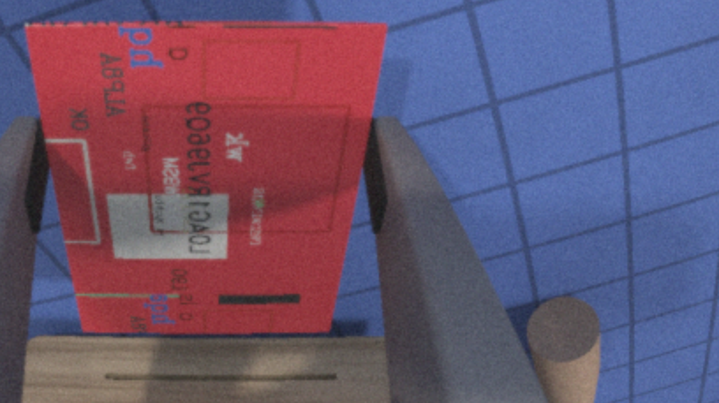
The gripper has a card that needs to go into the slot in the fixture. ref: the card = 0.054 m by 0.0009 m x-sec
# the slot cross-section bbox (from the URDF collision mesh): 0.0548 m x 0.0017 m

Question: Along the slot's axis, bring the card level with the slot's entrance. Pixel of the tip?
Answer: (205, 373)

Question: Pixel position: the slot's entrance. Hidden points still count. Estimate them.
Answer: (221, 377)

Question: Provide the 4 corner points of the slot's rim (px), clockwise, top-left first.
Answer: (108, 373), (333, 373), (334, 379), (107, 379)

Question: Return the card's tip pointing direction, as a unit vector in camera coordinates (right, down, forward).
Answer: [0.00, 0.70, 0.71]

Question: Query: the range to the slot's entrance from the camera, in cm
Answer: 21.5 cm

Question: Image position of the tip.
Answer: (206, 331)
